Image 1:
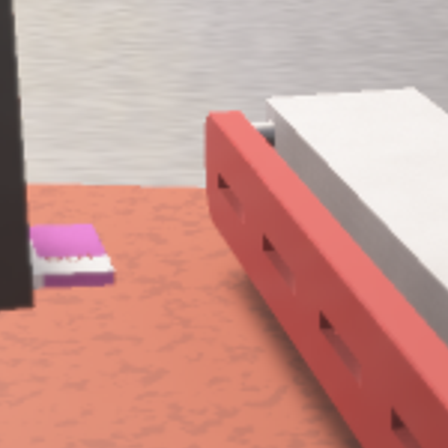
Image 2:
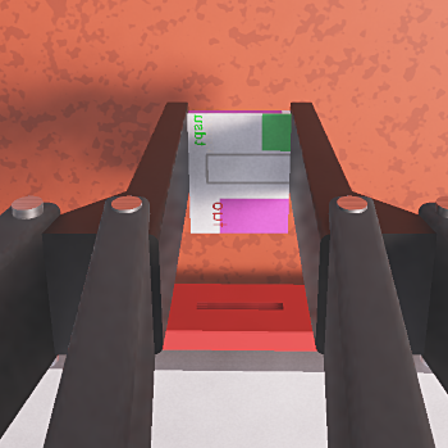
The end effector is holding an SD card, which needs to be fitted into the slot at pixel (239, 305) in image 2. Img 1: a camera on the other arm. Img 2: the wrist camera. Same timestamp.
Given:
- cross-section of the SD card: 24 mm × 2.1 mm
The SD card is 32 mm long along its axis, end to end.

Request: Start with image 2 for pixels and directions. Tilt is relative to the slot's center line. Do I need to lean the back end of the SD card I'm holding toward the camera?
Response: No.

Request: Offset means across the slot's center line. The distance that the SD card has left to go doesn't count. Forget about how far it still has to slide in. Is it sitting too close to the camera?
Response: Yes

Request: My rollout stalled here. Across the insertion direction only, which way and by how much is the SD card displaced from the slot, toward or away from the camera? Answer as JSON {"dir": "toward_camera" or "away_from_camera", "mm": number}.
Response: {"dir": "toward_camera", "mm": 17}

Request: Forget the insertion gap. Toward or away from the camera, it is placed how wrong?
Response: Too much toward the camera
